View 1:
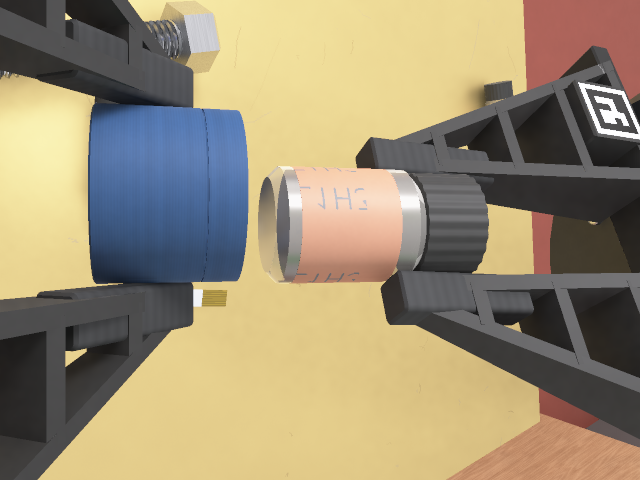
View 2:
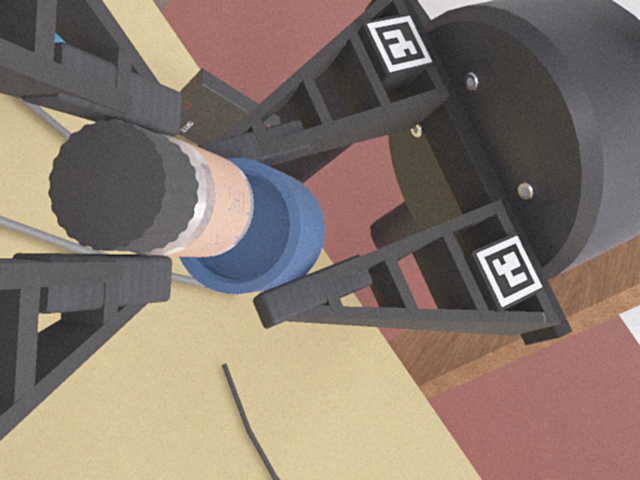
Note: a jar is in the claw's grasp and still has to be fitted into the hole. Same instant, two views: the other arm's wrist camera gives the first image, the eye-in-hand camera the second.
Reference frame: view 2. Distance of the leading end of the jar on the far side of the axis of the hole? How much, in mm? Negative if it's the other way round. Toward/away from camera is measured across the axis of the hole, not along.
+4.2
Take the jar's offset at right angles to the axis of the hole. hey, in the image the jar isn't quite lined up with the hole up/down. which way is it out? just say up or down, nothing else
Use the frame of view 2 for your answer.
up
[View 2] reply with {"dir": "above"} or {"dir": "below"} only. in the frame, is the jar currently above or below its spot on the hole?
{"dir": "above"}
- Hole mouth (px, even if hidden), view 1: (235, 196)
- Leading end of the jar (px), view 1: (266, 224)
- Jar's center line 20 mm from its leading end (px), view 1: (367, 225)
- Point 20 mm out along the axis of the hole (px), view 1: (340, 198)
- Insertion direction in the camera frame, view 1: [-0.96, 0.00, -0.26]
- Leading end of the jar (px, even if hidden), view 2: (209, 206)
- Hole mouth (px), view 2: (234, 225)
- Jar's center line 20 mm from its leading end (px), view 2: (166, 197)
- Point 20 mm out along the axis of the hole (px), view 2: (197, 220)
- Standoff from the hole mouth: 6.0 mm
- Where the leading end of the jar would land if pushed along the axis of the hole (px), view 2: (219, 208)
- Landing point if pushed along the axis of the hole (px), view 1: (233, 224)
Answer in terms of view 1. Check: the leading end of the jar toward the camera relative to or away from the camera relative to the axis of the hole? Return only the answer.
Away
